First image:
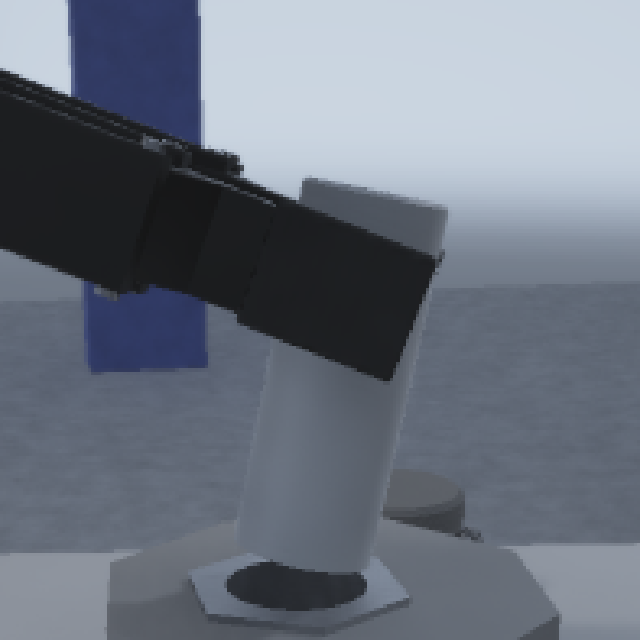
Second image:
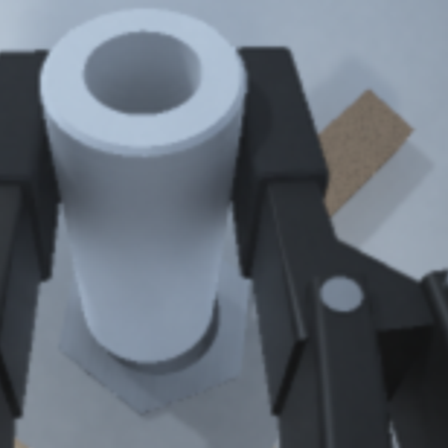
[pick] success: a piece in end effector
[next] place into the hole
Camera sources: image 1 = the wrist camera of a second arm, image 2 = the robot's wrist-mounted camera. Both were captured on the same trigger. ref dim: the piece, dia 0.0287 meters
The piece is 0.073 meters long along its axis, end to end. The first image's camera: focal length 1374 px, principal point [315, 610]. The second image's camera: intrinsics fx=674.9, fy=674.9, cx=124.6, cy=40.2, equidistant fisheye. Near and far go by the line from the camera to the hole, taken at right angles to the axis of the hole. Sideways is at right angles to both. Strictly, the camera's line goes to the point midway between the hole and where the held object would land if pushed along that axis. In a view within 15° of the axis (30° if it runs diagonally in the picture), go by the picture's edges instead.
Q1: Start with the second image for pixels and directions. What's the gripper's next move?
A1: Tilt the piece's upper end 9 deg right and 8 deg closer to the camera, pivoting on its tip. Shift the piece 2.8 mm right. Then push it straight in.
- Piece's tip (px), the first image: [302, 550]
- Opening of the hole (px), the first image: [296, 583]
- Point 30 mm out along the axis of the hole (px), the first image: [297, 443]
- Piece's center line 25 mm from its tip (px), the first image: [326, 433]
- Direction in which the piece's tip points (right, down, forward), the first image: [-0.20, 0.93, 0.30]
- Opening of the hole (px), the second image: [157, 313]
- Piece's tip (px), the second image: [148, 303]
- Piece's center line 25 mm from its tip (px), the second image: [147, 247]
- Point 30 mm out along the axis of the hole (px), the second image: [173, 275]
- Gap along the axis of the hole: 6.6 mm
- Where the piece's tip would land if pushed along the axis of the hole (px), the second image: [145, 310]
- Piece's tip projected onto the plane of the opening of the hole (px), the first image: [302, 579]
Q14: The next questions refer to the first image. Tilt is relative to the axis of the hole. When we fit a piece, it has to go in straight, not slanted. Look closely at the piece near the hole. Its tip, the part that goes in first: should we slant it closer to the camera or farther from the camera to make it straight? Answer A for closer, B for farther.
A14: B
